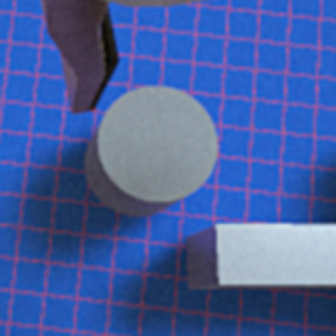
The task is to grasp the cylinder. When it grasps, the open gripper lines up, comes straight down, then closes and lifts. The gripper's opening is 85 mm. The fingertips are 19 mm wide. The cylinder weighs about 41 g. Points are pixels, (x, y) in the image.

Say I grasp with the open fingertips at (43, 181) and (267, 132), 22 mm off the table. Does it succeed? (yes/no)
yes
